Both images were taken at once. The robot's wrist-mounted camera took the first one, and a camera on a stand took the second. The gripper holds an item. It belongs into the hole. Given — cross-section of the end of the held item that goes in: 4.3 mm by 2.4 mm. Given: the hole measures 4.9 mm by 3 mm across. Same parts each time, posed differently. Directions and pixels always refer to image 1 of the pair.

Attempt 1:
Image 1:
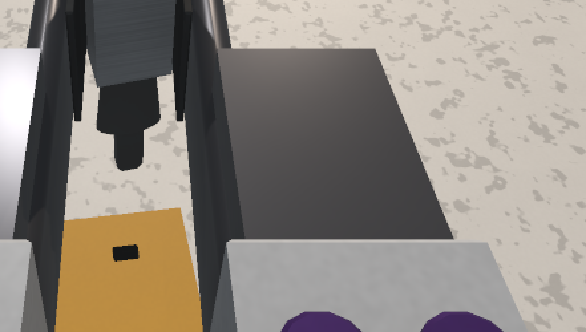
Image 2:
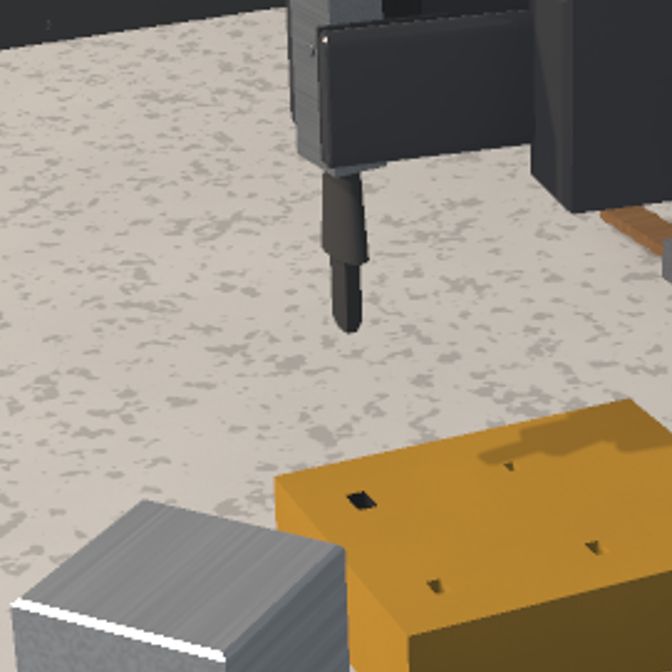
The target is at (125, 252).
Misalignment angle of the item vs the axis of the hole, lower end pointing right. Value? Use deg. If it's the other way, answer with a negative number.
0
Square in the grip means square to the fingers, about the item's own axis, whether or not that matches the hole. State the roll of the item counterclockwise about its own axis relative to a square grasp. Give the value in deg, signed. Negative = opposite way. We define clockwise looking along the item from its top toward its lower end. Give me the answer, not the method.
14

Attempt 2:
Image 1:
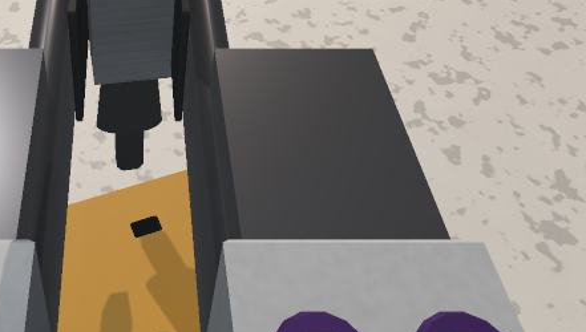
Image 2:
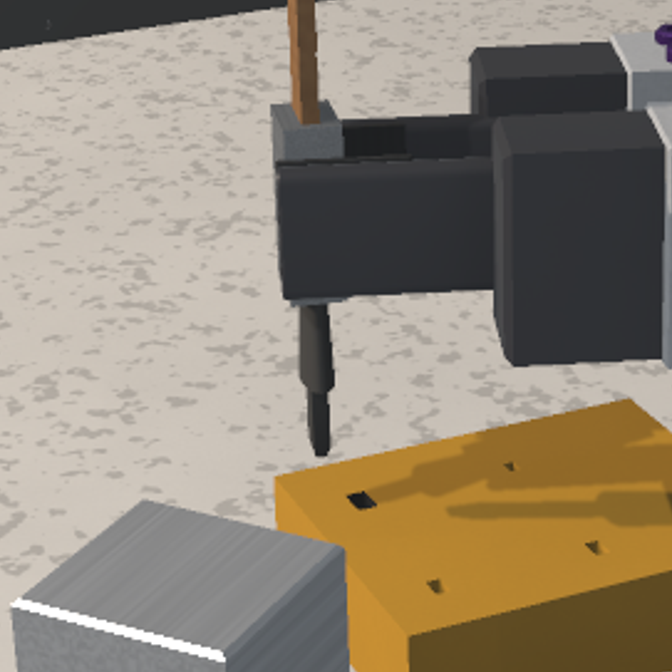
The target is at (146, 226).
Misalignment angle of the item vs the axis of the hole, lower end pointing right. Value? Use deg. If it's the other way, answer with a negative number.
0
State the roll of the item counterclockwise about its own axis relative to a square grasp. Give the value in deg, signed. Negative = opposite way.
8

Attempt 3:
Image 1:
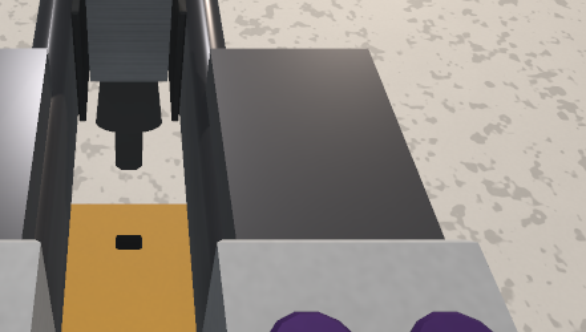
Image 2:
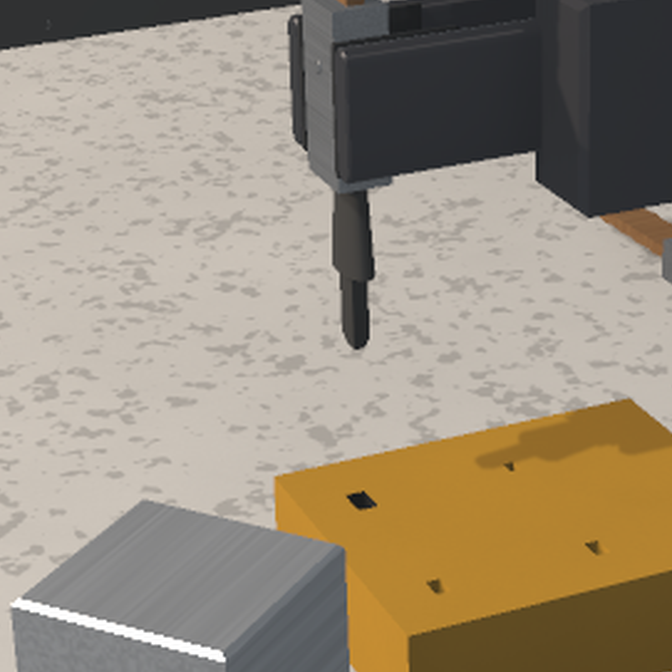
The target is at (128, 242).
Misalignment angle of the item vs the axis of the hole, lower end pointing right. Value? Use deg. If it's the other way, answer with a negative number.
0
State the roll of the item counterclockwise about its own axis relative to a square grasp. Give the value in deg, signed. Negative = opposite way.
0

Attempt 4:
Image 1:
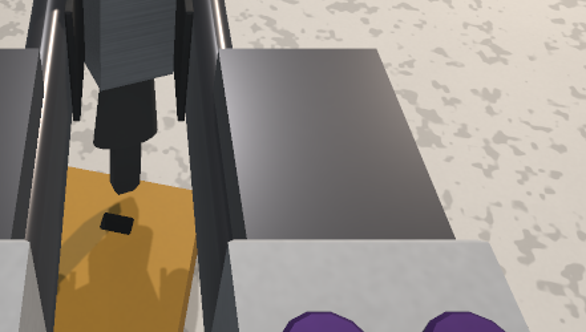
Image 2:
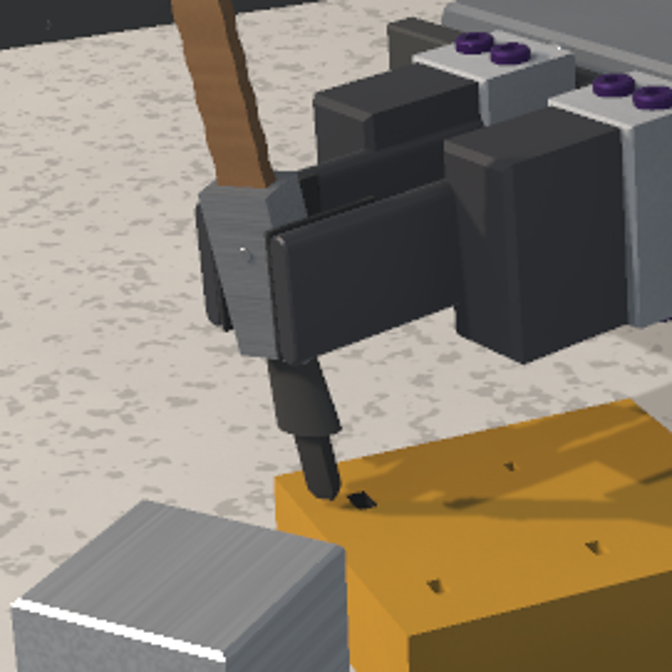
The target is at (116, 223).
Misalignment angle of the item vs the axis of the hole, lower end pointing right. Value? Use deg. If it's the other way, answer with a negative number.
-4
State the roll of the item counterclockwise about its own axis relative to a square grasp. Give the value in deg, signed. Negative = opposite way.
22

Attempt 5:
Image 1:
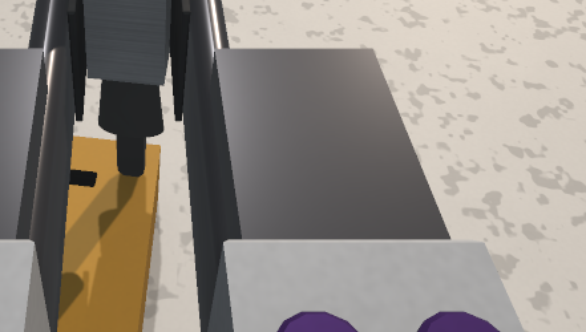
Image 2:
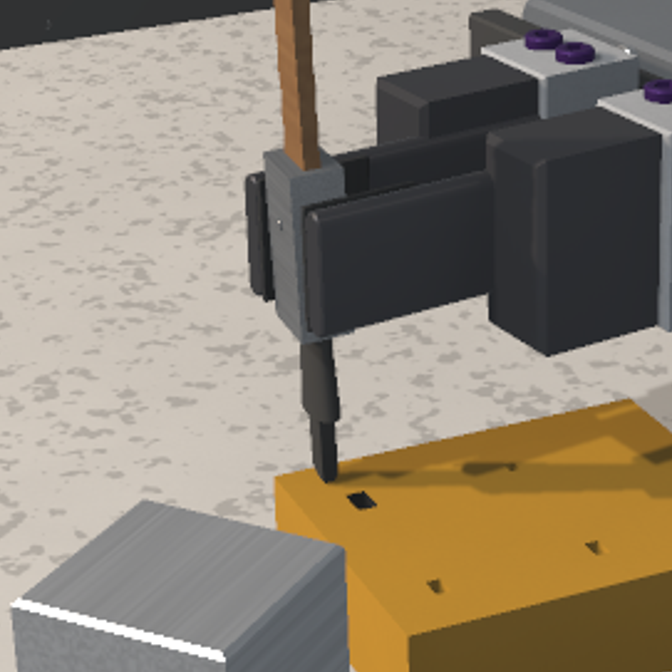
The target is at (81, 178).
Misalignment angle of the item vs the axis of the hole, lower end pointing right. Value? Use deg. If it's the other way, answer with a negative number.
1
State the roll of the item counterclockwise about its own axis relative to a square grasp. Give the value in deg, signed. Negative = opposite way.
-9

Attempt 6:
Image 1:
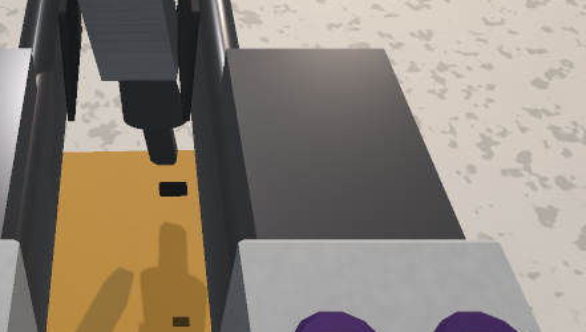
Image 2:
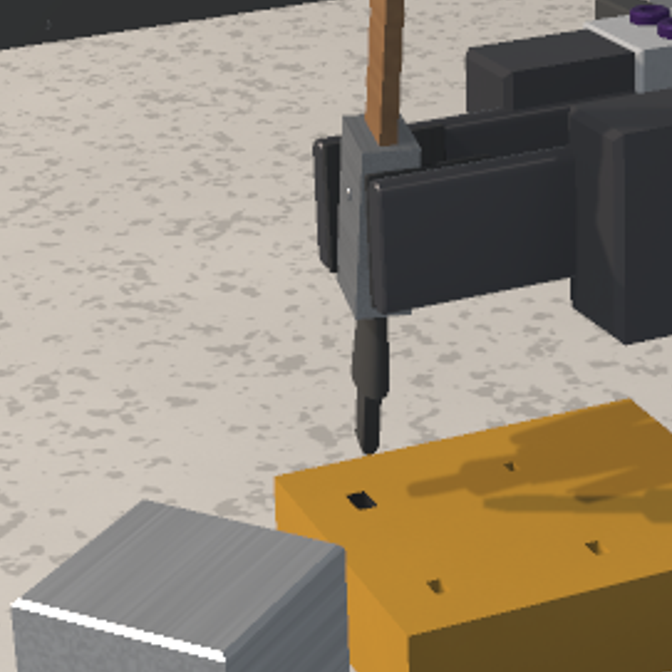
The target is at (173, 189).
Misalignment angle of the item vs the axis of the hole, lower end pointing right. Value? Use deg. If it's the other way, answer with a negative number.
8
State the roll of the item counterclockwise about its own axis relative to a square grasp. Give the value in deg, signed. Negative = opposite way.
-9
